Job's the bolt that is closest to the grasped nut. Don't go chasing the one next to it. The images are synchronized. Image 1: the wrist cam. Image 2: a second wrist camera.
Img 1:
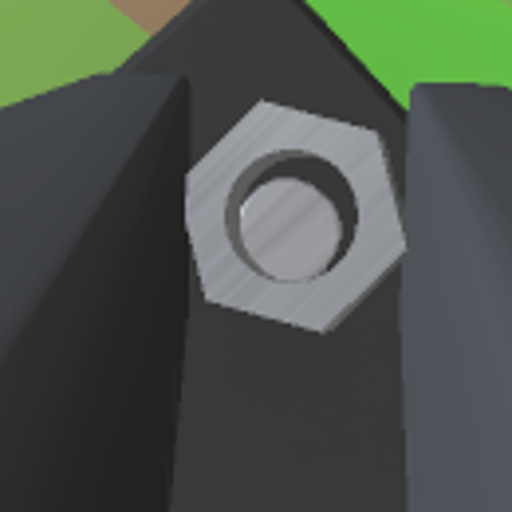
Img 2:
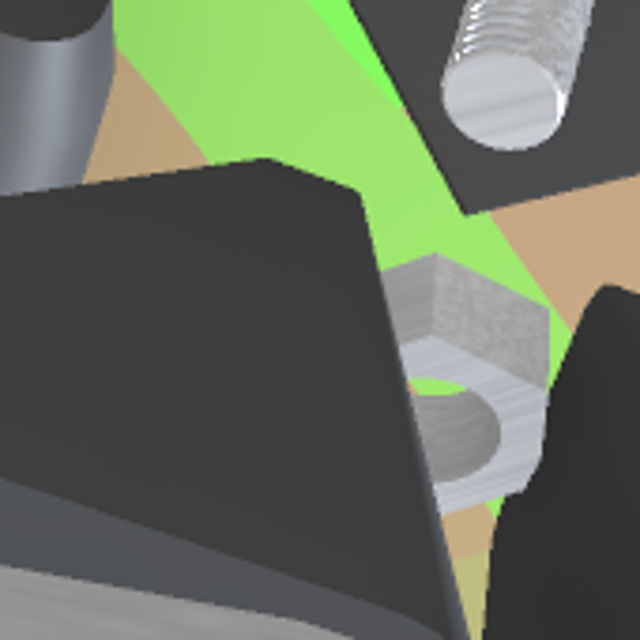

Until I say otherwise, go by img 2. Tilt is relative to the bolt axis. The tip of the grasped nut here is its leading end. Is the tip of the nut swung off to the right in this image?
No.
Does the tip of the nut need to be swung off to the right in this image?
Yes.
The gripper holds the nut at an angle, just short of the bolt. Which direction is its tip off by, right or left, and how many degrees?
Left, 9 degrees
